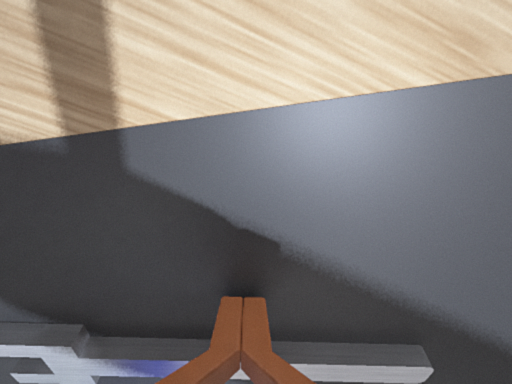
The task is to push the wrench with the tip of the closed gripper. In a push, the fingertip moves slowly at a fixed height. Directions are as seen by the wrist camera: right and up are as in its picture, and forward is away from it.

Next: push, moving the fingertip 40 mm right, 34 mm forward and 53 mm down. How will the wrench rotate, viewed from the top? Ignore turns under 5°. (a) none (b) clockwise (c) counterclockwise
b

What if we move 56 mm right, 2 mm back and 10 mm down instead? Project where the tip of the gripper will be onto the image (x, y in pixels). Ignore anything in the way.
(381, 335)

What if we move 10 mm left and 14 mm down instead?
(218, 341)

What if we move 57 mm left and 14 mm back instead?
(84, 325)
